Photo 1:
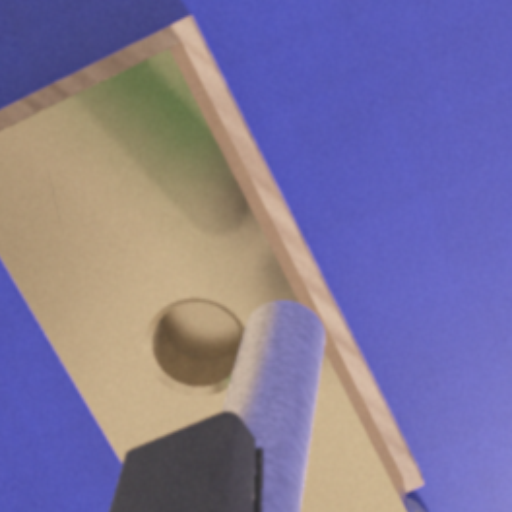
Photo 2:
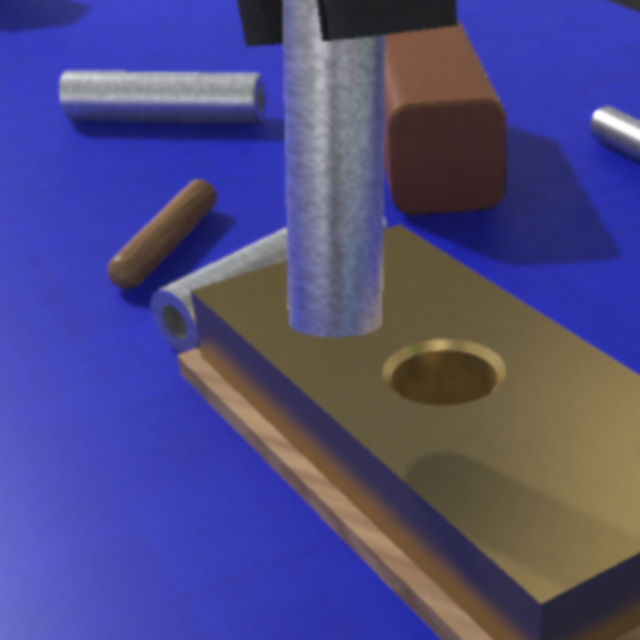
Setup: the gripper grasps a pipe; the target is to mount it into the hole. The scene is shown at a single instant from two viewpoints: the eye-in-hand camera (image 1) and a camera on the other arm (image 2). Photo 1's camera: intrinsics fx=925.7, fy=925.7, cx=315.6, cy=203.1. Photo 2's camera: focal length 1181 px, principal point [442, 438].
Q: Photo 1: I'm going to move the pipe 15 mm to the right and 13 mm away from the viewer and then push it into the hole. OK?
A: No. That move goes the wrong way. Swing the pipe's rear end 2° to the right and 12° toward the viewer, pivoting on its leading end. Move the pipe 15 mm to the left and 13 mm away from the viewer. Then slide it straight in.
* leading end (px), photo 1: [285, 334]
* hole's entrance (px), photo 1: [196, 348]
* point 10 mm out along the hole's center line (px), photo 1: [189, 370]
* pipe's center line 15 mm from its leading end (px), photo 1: [273, 389]
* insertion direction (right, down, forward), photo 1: [0.01, -0.26, 0.97]
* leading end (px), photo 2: [335, 322]
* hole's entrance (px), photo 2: [444, 370]
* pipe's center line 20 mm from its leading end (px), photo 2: [335, 185]
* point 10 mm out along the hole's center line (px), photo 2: [442, 317]
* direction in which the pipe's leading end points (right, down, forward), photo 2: [-0.03, 0.92, 0.40]
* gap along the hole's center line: 17 mm
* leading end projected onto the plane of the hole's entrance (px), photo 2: [343, 416]
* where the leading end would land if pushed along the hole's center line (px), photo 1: [288, 299]
